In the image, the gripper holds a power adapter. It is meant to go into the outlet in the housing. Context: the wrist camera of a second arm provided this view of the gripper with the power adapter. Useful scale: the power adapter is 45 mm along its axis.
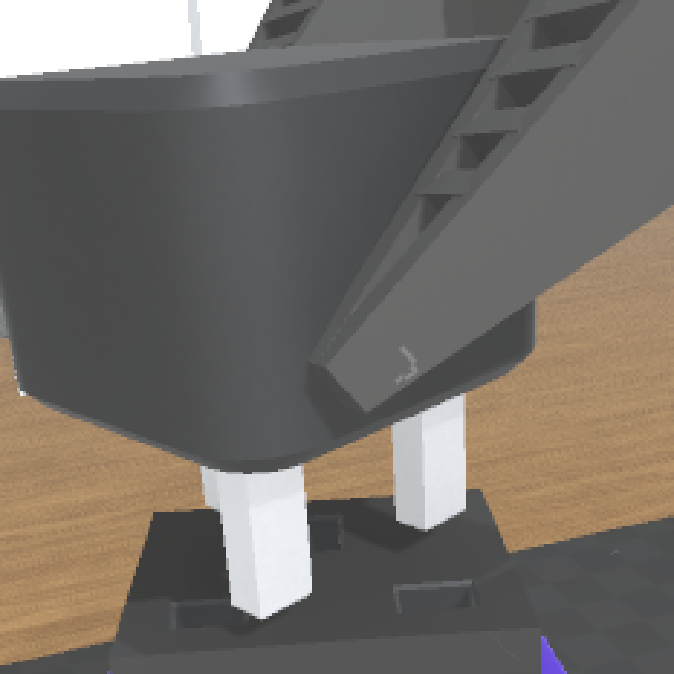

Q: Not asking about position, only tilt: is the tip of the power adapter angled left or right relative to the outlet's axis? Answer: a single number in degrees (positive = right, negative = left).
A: 0

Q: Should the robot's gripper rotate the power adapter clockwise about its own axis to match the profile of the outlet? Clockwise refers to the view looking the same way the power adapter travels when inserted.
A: Yes

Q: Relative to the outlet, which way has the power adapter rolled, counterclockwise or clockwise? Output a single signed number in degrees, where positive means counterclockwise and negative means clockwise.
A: 43

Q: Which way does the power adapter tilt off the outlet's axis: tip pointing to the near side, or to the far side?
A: Far side
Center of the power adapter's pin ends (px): (291, 531)
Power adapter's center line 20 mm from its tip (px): (273, 342)
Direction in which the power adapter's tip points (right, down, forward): [0.08, 0.90, 0.44]
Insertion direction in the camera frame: [0.07, 0.91, 0.40]
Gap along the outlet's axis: 3.5 mm
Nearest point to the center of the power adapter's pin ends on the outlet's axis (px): (317, 530)
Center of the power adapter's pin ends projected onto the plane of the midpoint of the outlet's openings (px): (293, 562)
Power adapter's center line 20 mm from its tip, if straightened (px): (274, 340)
